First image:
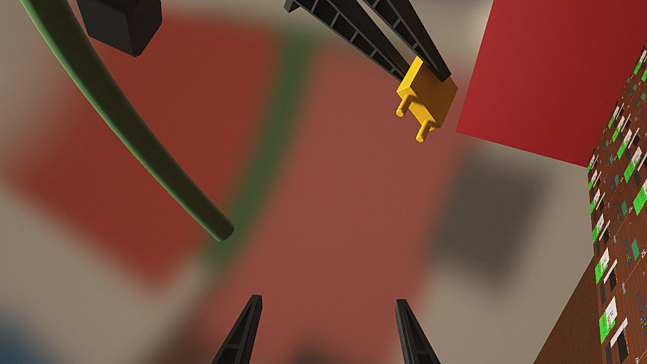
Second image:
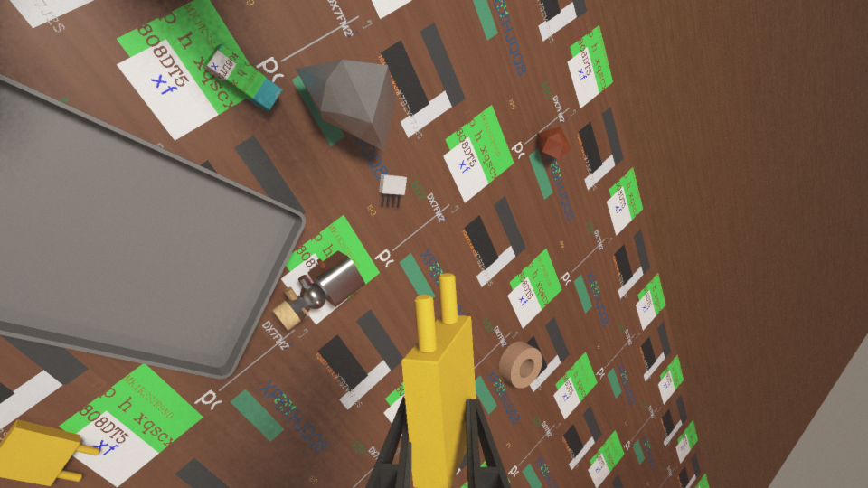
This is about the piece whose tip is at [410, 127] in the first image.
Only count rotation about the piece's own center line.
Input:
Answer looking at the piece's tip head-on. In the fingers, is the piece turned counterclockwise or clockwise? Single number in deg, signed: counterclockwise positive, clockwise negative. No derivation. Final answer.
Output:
-17.6

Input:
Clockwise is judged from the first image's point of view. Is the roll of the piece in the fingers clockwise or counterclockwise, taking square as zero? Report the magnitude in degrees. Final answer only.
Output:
clockwise, 17.6 deg

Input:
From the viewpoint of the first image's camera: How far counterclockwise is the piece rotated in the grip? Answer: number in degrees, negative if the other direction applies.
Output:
-17.6
